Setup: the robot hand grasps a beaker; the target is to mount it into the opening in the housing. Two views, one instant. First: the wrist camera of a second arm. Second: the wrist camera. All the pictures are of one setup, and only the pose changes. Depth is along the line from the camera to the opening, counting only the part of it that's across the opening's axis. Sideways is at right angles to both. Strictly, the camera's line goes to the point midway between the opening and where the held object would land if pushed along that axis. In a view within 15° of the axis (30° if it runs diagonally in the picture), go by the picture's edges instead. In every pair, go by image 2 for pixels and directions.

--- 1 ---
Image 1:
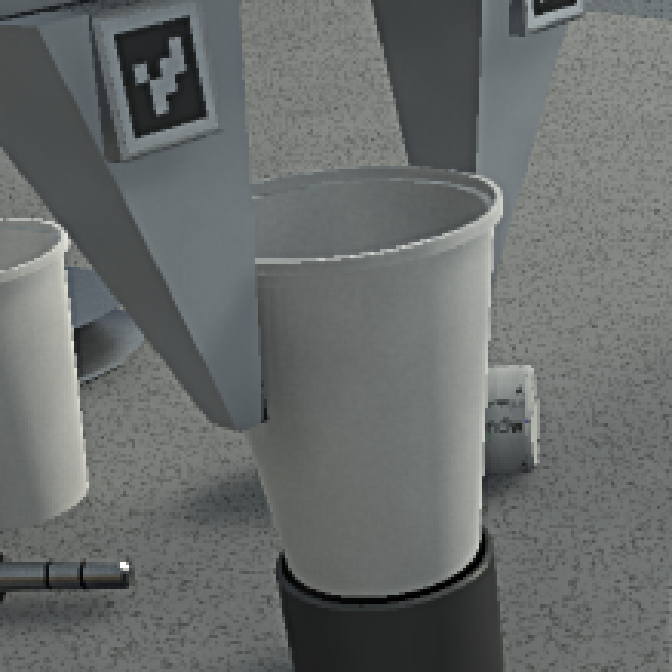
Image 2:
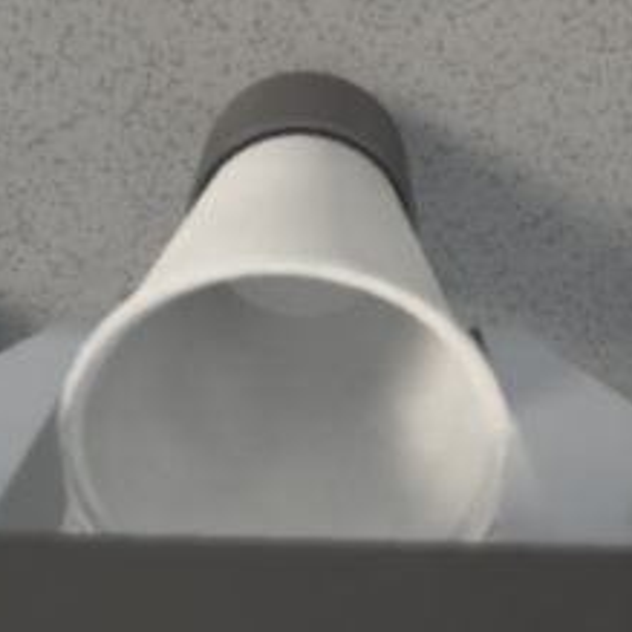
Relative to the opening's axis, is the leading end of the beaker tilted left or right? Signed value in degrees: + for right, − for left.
0
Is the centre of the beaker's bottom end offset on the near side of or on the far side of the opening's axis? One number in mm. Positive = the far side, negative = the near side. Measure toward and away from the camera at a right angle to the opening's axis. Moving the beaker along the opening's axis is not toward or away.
0.0
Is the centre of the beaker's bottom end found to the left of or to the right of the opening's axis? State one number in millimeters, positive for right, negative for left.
0.0

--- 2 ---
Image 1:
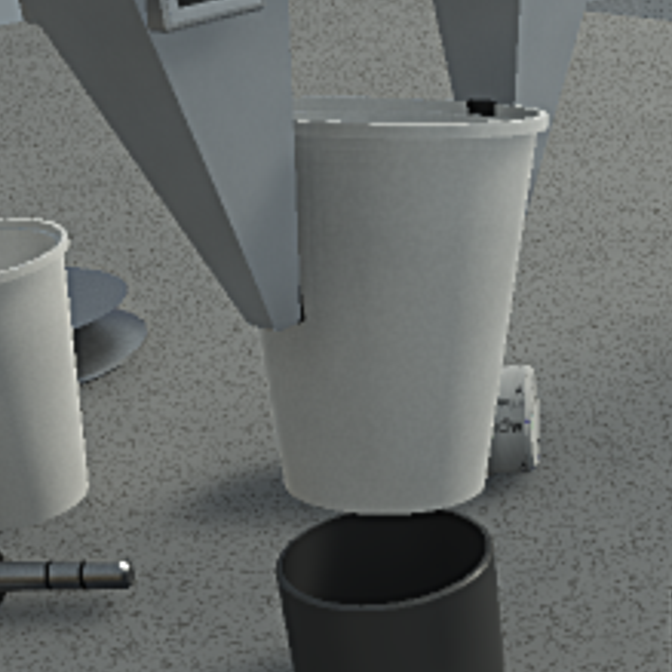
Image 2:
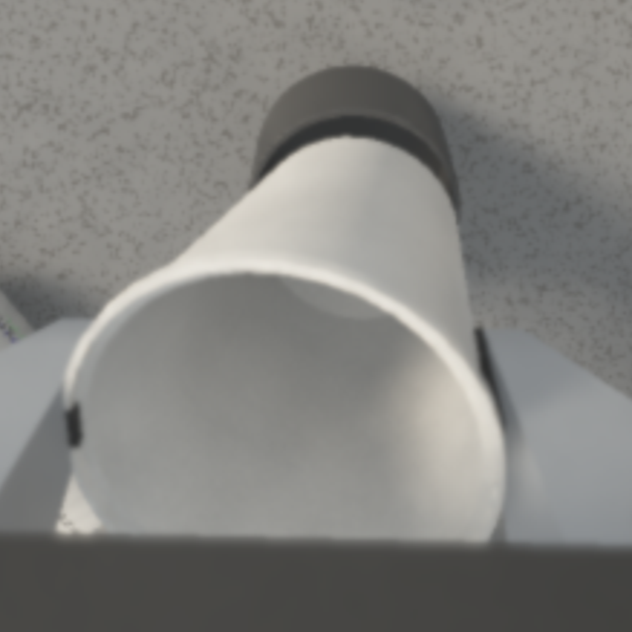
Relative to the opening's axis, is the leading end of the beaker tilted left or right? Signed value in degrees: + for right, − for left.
10
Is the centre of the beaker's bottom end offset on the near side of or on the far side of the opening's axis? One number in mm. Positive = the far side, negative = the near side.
-2.7
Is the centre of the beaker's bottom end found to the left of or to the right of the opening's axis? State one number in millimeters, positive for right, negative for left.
0.2

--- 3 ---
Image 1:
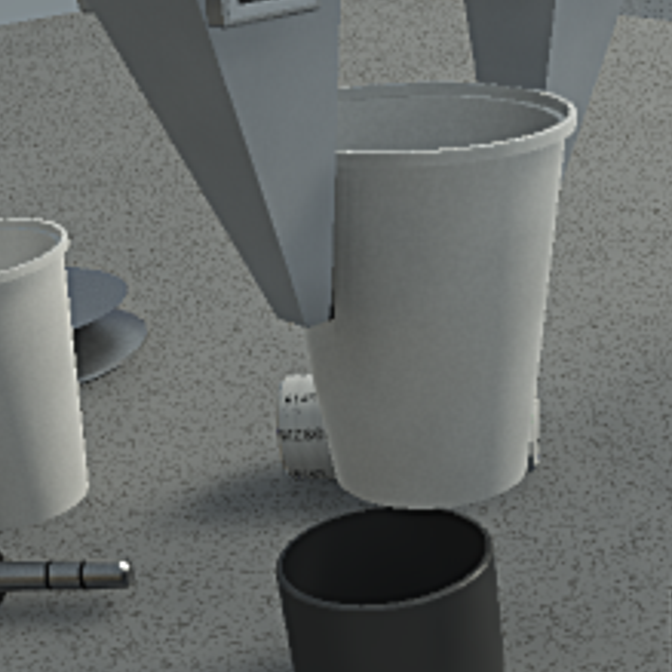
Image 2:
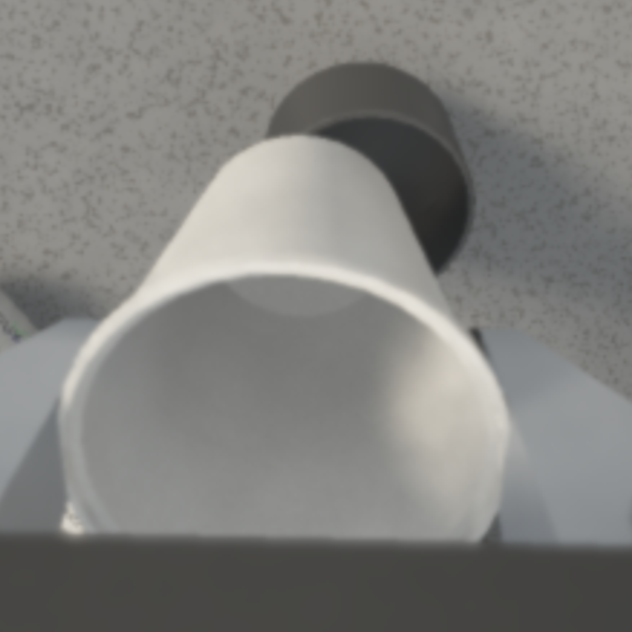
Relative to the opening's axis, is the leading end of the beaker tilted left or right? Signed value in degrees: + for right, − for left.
2
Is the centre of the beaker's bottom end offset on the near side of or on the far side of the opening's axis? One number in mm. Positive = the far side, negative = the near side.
-3.7
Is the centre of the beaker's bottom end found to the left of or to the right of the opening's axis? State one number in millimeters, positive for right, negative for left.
-12.1

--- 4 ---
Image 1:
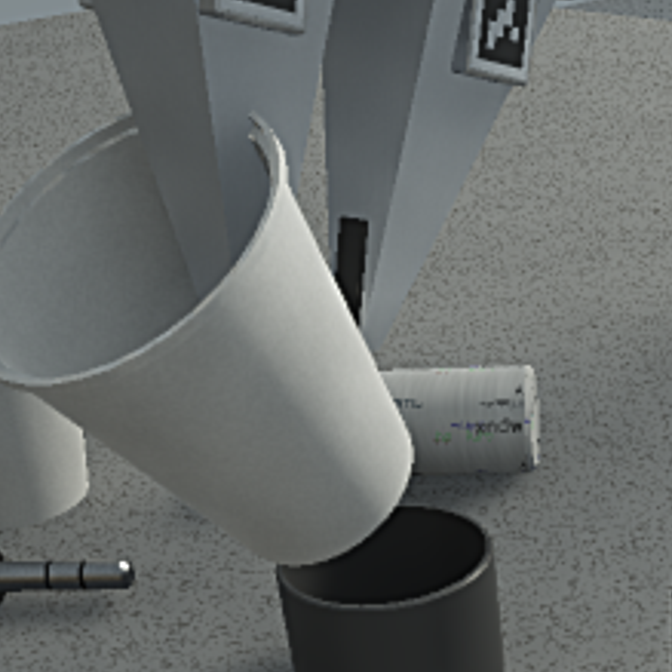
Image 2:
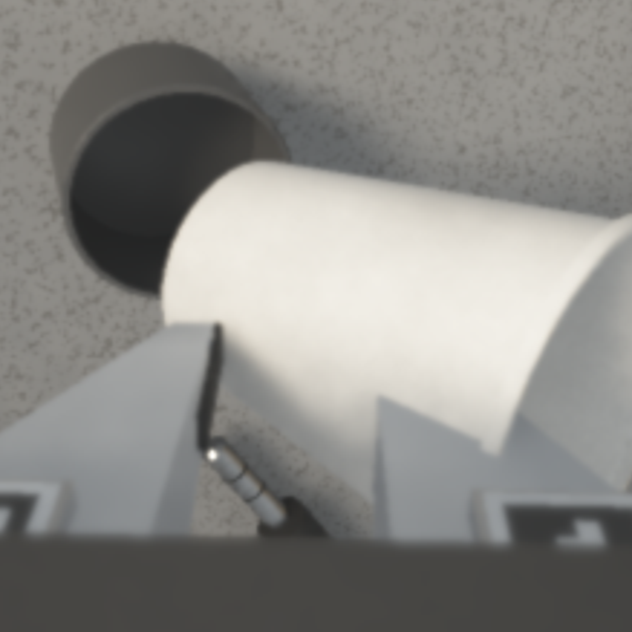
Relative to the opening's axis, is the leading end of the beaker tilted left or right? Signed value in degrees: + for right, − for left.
-29
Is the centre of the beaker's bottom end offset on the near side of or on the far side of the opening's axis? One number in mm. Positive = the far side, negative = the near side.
7.9
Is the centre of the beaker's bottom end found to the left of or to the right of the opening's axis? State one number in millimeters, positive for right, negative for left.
4.1
